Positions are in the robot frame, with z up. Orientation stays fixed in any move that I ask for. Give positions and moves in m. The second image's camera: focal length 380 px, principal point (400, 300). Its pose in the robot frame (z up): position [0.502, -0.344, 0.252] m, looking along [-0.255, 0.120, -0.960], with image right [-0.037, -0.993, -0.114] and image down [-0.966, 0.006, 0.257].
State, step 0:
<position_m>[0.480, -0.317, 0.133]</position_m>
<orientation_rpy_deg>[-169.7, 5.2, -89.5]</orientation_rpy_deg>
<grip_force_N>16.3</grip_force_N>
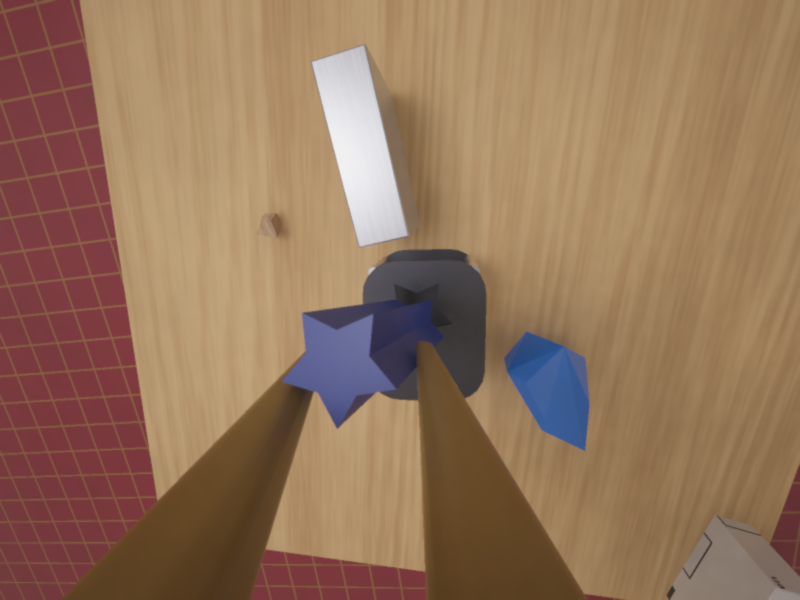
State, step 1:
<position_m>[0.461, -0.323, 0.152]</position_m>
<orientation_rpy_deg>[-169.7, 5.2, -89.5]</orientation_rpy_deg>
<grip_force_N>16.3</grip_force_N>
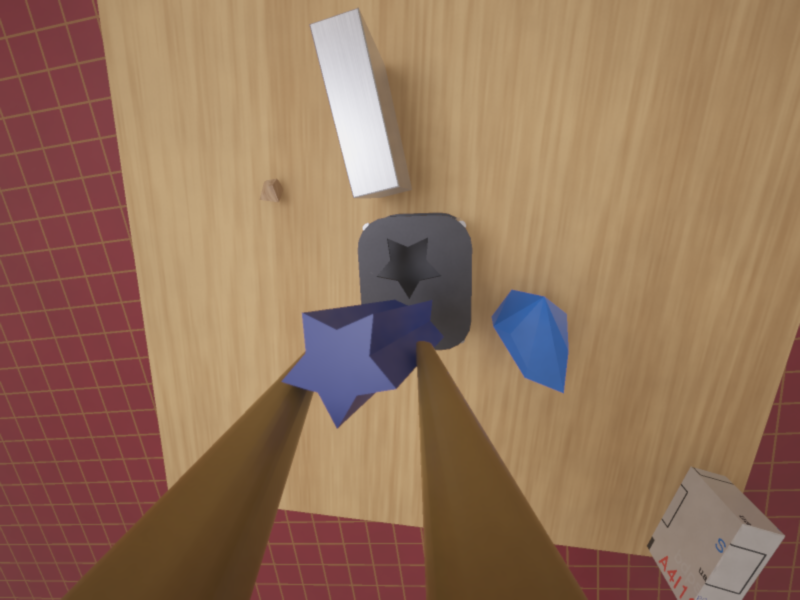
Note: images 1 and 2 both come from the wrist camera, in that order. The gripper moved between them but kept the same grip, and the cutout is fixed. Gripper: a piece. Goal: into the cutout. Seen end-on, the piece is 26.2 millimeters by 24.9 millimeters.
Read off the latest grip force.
16.3 N

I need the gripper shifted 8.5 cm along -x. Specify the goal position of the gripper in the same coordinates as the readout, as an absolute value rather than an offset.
[0.376, -0.323, 0.152]
